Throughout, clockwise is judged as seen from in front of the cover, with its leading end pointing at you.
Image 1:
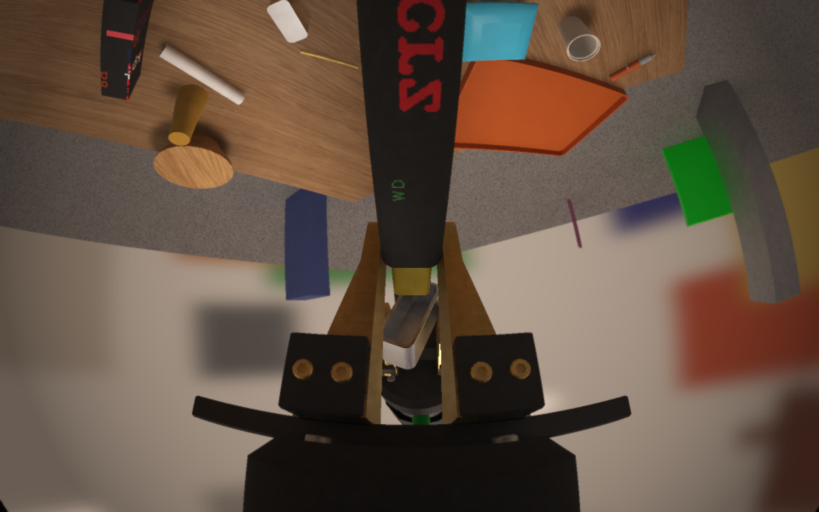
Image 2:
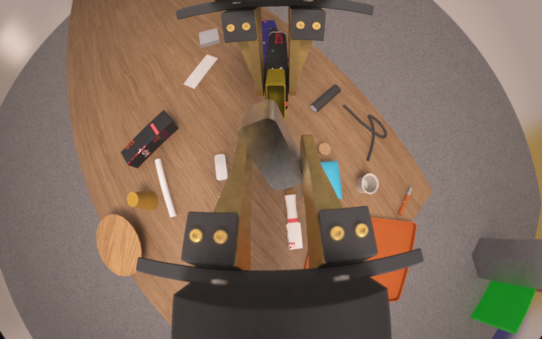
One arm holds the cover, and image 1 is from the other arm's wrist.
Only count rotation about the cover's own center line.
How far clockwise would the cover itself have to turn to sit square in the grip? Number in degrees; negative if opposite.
-22
